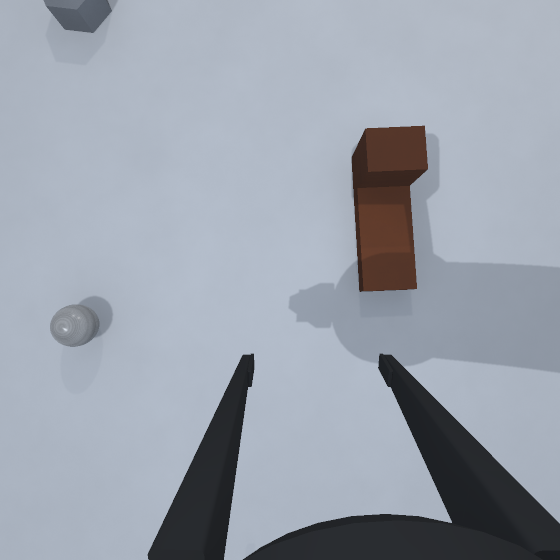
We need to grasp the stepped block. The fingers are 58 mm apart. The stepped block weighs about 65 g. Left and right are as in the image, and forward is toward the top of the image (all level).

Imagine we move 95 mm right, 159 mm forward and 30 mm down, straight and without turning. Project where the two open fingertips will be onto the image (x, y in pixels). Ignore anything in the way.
[420, 77] and [519, 77]

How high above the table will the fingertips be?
49 mm

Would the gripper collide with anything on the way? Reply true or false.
false

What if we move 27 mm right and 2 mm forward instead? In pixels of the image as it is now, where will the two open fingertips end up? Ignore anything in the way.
[311, 356] and [435, 355]

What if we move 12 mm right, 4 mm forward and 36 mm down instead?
[279, 342] and [380, 342]

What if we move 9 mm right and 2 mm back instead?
[272, 366] and [397, 366]

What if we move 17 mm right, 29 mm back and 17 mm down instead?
[289, 412] and [402, 412]

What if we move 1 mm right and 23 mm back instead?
[257, 410] and [382, 410]

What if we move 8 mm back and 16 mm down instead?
[256, 371] and [369, 371]

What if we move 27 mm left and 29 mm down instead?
[210, 351] and [314, 351]
